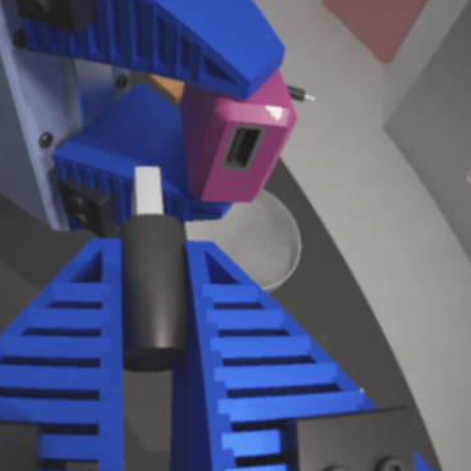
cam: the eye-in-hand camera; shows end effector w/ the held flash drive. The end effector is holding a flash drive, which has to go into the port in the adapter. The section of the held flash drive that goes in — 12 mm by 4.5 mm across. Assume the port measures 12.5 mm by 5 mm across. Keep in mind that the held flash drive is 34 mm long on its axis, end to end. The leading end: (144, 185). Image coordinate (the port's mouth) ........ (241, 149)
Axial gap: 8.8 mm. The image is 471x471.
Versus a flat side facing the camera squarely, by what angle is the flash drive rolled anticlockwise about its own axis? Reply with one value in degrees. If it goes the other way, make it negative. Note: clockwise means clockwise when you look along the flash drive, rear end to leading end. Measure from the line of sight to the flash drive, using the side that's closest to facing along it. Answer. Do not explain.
-6
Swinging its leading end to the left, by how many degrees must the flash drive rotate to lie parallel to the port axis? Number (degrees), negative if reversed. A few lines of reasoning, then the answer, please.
Leading end at (144, 185)
30 mm back along its center line: (151, 337)
If it were straight, that would be at (150, 337)
The difference has a component of 1.5 px to the right
At about 6.12 px/mm, that's 1.5 / 6.12 = 0.2 mm
Its rear end leans asin(0.2 / 30) = 0° that way
Answer: 0
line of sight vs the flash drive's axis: 54 deg
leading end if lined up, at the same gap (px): (248, 183)
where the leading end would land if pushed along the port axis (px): (143, 151)
